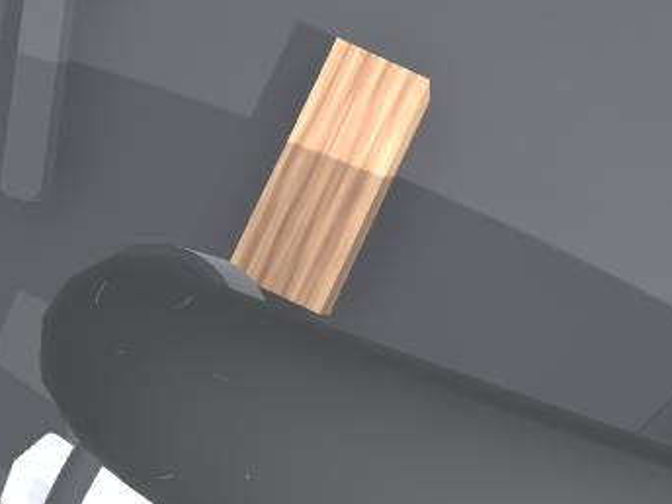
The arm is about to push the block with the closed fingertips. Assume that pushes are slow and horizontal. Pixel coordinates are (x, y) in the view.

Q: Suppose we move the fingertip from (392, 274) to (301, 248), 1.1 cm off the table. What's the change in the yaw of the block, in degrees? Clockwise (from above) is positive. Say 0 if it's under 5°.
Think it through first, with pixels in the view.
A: In the view, it goes mostly left.
The center of mass is at (333, 180).
The push's line passes below the center of mass.
Pushing left, below the center of mass, turns it clockwise.
Answer: 33
